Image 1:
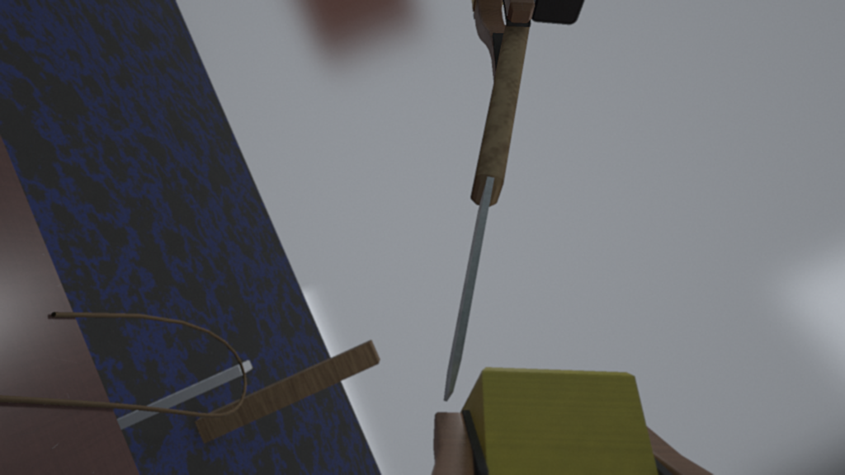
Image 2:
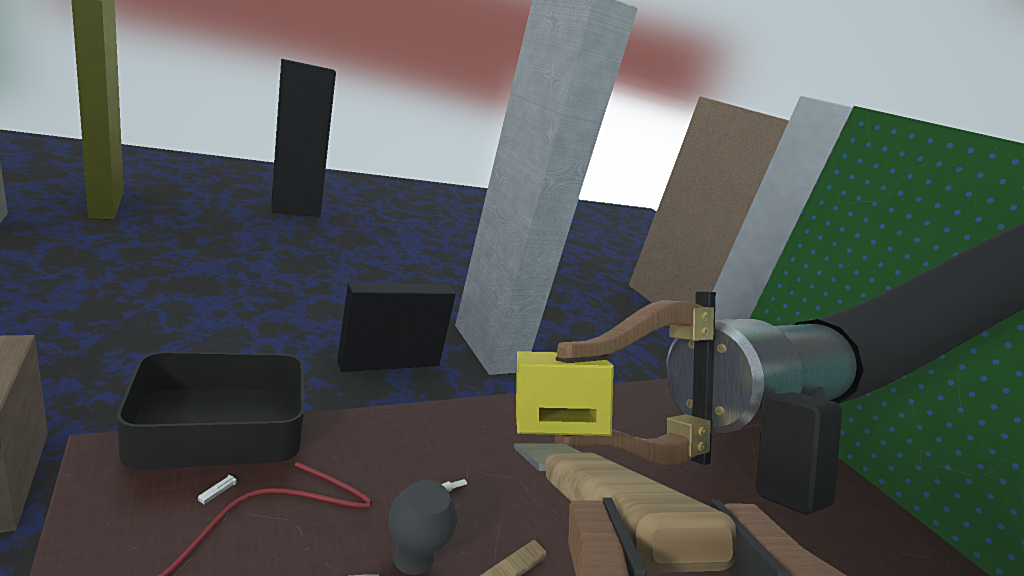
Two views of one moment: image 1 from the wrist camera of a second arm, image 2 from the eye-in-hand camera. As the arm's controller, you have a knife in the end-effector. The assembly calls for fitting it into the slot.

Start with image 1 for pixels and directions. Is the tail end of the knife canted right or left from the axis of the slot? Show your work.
Tip at [448, 396]
50 mm back along its center line: [478, 232]
If it were straight, that would be at [446, 237]
The difference has a component of 32.5 px right
At about 3.16 px/mm, that's 32.5 / 3.16 = 10.3 mm
Its tail end leans asin(10.3 / 50) = 12° that way, so its tip points left
So: right
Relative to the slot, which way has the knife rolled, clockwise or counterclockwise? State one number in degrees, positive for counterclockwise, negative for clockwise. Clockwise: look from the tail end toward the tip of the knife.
0
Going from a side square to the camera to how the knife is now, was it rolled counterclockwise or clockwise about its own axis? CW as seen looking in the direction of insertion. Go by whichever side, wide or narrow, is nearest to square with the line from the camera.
counterclockwise
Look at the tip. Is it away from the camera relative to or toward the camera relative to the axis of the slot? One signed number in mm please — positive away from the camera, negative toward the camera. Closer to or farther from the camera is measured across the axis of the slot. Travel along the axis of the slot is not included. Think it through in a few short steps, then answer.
Image 1: tip at [448, 396], slot at [506, 391]
Image 2: tip at [537, 444], slot at [567, 415]
Let g be the gap along the axis, d the offset away from image 1's camera, and s the offset to the right in image 1
s ≈ -14.6 mm
In image 1 it looks -1.1 mm out along the axis: 0.97 g - 0.24 d - 0.02 s = -1.1
In image 2 it looks -17.2 mm across the axis (right is positive): -0.83 d + 0.56 s = -17.2
Solving: g = 1.3 mm, d = 10.9 mm
So: 10.9
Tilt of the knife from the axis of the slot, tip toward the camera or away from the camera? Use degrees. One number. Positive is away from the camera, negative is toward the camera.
5
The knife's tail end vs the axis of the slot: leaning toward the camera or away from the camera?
toward
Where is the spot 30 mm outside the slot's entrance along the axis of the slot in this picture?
[497, 279]
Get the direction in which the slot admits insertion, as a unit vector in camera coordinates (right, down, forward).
[-0.03, 0.84, -0.54]
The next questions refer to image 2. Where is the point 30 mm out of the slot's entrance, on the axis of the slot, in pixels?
[576, 435]
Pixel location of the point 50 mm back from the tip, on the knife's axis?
[562, 461]
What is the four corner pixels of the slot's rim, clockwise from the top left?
[539, 407], [596, 408], [596, 422], [538, 421]
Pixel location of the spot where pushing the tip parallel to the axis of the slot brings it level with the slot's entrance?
[537, 443]
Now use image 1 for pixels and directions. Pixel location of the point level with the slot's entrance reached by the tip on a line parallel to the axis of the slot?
[448, 402]
